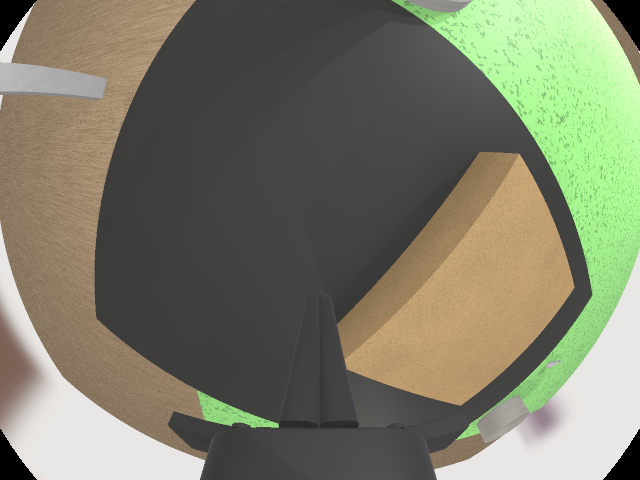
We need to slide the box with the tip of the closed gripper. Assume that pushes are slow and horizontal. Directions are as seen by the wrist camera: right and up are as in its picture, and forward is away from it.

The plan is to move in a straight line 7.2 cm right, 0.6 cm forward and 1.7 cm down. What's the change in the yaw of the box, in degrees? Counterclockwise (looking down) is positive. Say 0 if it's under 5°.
0
